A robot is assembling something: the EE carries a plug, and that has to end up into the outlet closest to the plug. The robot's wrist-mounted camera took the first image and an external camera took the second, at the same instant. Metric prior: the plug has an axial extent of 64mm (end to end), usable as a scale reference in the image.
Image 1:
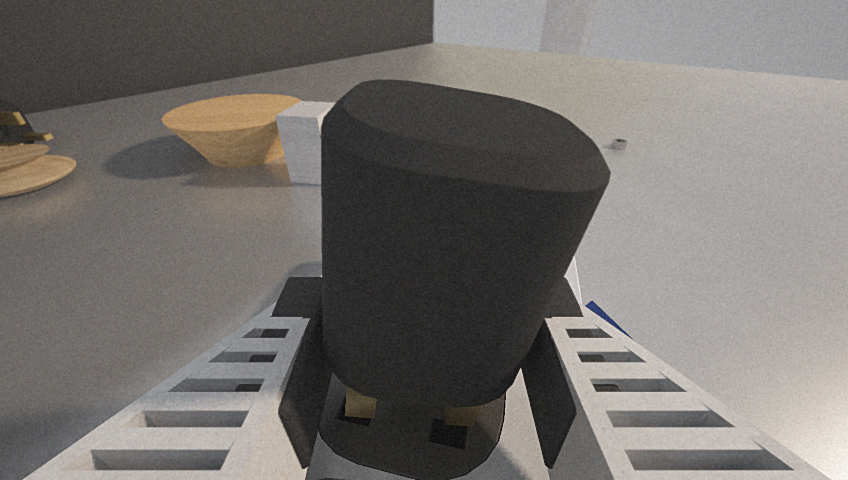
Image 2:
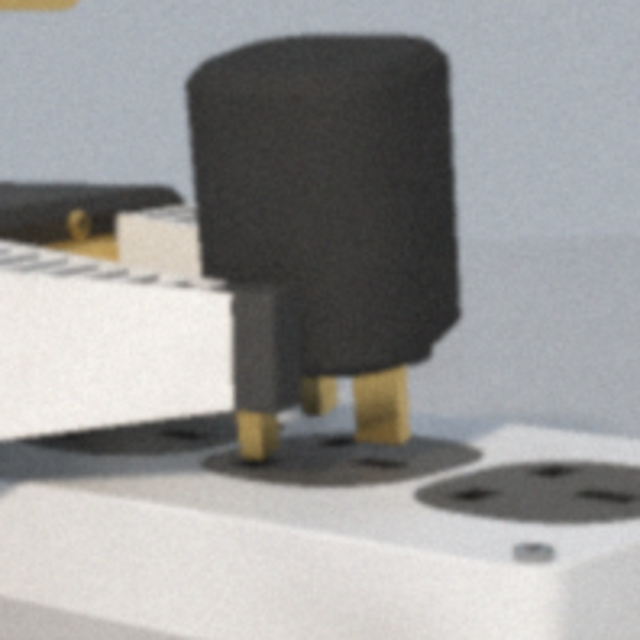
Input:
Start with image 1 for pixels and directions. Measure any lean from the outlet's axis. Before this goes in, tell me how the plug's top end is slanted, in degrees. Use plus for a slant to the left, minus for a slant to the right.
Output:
-9°
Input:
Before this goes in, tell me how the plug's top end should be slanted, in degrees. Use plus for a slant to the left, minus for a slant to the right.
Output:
+9°
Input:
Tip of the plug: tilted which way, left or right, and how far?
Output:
9° to the left
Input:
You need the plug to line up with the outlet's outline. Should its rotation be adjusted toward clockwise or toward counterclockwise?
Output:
It should be adjusted toward clockwise.
